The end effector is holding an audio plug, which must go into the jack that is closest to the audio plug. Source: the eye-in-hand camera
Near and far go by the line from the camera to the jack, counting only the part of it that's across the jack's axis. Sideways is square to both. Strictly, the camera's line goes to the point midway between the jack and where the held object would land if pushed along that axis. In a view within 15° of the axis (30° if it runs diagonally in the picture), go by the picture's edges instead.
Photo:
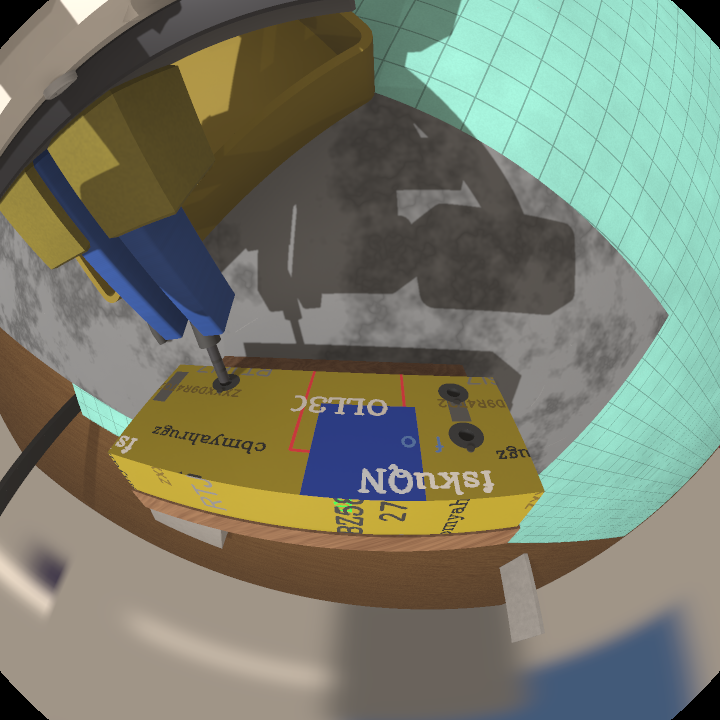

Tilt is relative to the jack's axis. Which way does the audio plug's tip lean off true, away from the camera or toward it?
Toward
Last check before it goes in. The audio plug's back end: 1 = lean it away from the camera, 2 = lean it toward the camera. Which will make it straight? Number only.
2
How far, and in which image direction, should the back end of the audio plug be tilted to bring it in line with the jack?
6° to the right
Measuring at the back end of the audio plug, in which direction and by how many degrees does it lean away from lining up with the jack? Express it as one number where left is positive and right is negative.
+6°
